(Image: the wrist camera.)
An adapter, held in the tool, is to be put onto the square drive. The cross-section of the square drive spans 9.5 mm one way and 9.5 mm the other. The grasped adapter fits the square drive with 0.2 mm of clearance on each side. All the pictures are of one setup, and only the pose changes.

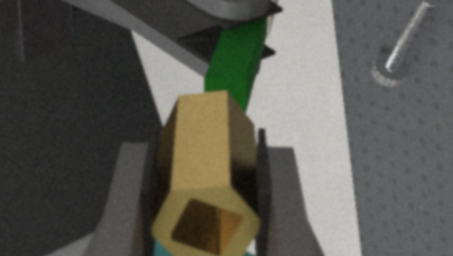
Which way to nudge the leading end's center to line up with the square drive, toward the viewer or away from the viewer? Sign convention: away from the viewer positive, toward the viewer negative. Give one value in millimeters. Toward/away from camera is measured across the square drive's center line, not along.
-0.9
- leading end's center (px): [207, 127]
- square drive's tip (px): [224, 97]
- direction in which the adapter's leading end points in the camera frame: [0.04, -0.55, 0.84]

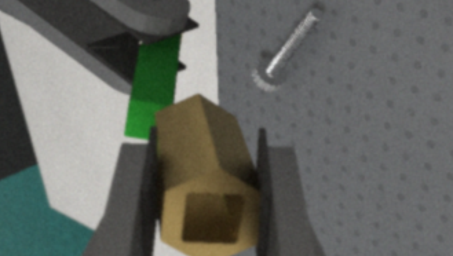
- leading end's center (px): [193, 135]
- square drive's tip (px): [148, 121]
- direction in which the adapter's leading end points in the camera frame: [-0.08, -0.45, 0.89]

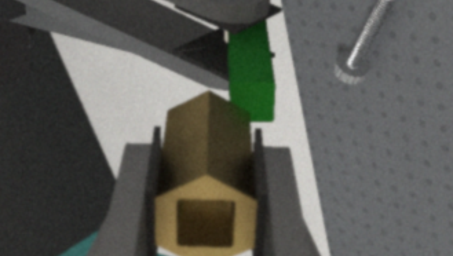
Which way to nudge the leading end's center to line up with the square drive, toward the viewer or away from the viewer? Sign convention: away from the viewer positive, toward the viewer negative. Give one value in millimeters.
-3.5
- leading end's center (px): [207, 131]
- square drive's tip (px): [252, 102]
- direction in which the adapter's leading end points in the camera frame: [0.05, -0.50, 0.86]

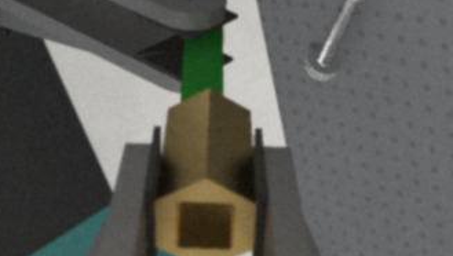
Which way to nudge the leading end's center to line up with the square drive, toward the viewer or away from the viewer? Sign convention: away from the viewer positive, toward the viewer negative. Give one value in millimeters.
1.4
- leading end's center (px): [208, 129]
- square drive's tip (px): [202, 108]
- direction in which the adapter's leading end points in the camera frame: [0.06, -0.53, 0.85]

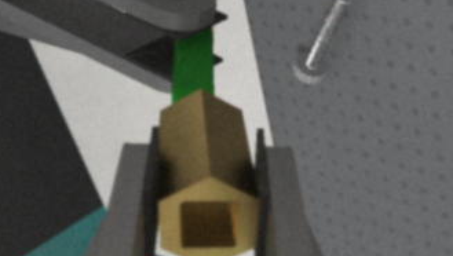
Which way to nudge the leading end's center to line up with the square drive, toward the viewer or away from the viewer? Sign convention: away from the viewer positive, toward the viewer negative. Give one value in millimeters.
1.2
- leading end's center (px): [200, 130]
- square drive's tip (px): [192, 107]
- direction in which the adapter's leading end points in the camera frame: [-0.02, -0.51, 0.86]

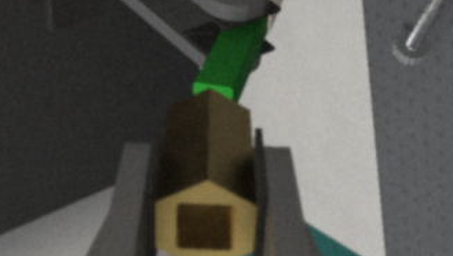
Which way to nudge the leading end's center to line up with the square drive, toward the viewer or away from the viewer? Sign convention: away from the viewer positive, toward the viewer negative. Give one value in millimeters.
9.6
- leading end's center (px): [207, 128]
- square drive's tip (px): [212, 101]
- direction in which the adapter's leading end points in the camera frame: [0.05, -0.54, 0.84]

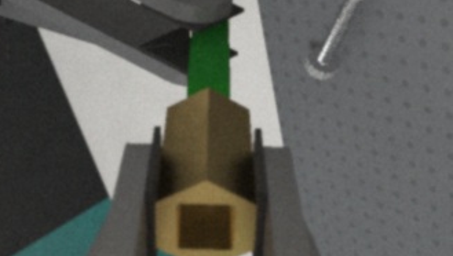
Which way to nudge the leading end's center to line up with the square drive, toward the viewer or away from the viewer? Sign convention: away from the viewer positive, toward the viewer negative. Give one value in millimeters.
0.0
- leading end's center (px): [207, 128]
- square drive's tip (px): [208, 100]
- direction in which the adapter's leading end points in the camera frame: [0.05, -0.54, 0.84]

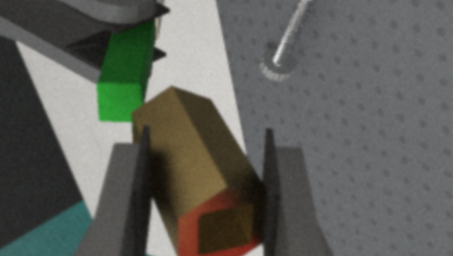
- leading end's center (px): [171, 124]
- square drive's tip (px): [119, 103]
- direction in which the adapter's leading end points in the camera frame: [-0.29, -0.58, 0.76]
